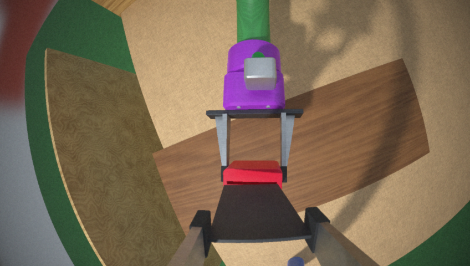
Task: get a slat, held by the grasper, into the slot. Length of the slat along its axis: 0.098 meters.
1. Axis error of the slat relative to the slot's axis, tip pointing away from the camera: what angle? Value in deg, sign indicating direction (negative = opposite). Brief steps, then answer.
Tip at (251, 185)
50 mm back along its center line: (254, 205)
If it were straight, that would be at (246, 205)
The difference has a component of 2.0 px toward the camera
At about 1.26 px/mm, that's 2.0 / 1.26 = 1.6 mm
Its tail end leans asin(1.6 / 50) = 2° that way, so its tip points away from the camera
So: 2
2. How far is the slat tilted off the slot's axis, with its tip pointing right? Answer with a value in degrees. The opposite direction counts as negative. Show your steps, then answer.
Tip at (251, 185)
50 mm back along its center line: (254, 205)
If it were straight, that would be at (246, 205)
The difference has a component of 8.3 px right
At about 1.39 px/mm, that's 8.3 / 1.39 = 6.0 mm
Its tail end leans asin(6.0 / 50) = 7° that way, so its tip points left
So: -7
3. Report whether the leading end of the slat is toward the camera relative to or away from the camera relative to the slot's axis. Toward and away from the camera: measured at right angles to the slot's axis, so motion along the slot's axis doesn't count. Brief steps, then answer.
Tip at (251, 185), slot at (251, 183)
Gap along the axis ≈ 16.8 mm
Pushed straight in, it lands at (252, 180)
Its miss has a component of 2.5 px toward the camera
Scale that way ≈ 0.91 px/mm
Offset = 2.5 / 0.91 = 2.7 mm
So: Toward
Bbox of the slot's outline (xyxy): [226, 181, 277, 184]
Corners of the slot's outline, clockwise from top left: (226, 181), (277, 182), (276, 184), (226, 184)
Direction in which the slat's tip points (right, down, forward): [0.02, -0.03, 1.00]
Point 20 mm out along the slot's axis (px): (250, 189)
